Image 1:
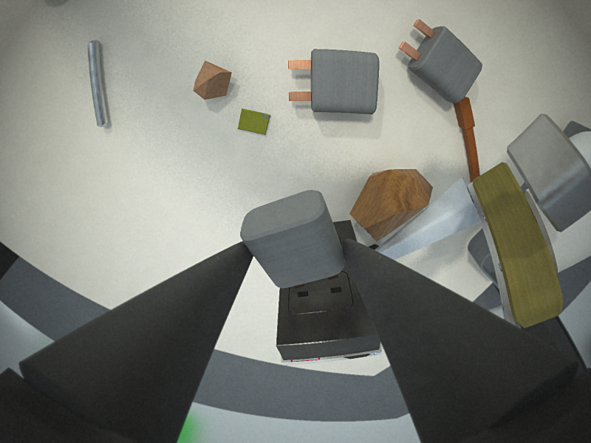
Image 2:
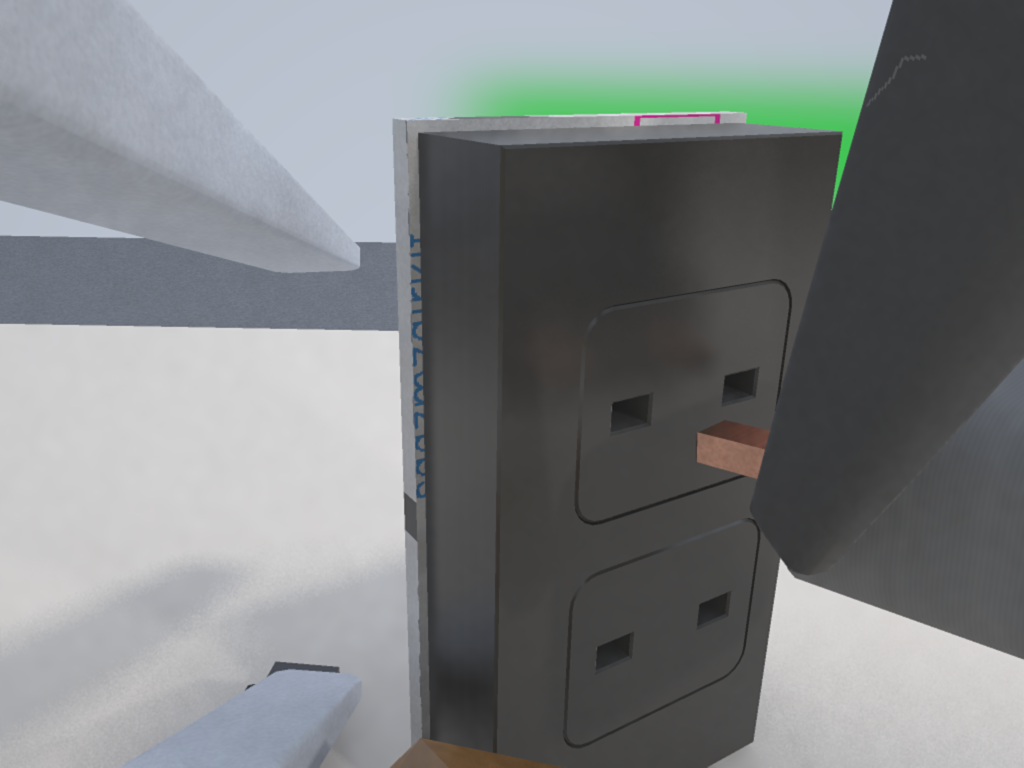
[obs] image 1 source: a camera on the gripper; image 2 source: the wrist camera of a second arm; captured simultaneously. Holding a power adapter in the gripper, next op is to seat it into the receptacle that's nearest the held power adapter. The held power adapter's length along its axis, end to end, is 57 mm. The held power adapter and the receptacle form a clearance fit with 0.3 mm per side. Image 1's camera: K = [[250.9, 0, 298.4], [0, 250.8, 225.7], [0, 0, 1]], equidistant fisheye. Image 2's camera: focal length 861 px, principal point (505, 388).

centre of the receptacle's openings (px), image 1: (319, 291)
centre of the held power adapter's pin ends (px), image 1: (316, 281)
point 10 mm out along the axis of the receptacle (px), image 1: (317, 281)
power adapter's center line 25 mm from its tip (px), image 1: (302, 255)
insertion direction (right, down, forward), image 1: [0.16, 0.81, 0.56]
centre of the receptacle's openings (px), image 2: (688, 399)
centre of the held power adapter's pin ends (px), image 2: (752, 418)
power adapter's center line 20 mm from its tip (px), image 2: (898, 451)
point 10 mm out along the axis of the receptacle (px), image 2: (738, 422)
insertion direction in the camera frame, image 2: [-0.54, -0.30, 0.79]
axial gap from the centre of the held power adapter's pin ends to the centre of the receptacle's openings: 11.6 mm
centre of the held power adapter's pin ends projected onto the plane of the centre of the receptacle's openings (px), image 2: (692, 392)
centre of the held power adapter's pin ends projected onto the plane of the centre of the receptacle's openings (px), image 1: (318, 293)
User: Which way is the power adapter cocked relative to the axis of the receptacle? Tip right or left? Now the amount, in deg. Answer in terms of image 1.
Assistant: 12.0 degrees right
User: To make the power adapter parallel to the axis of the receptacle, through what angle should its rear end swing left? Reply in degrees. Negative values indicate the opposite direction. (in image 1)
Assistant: -12.0
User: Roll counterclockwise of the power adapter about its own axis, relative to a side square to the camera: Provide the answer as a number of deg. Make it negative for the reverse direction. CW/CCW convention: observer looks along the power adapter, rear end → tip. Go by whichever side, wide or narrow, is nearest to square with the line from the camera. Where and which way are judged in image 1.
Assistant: -18.0
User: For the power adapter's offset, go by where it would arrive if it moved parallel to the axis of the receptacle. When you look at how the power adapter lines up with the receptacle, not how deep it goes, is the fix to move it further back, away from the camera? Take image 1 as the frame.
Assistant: Yes
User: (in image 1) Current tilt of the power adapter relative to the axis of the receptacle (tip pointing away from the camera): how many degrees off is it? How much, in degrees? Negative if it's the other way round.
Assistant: +4.4
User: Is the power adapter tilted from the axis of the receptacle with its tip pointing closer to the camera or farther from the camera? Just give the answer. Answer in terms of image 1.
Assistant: farther
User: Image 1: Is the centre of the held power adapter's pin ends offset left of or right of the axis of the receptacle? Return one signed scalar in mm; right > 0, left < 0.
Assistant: -0.8
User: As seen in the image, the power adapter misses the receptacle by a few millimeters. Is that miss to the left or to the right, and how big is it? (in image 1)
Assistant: To the left, 0.8 mm
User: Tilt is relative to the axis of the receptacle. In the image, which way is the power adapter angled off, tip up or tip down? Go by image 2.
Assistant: Tip down
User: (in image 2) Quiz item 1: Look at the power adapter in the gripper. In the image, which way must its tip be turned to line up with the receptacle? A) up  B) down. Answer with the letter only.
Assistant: A
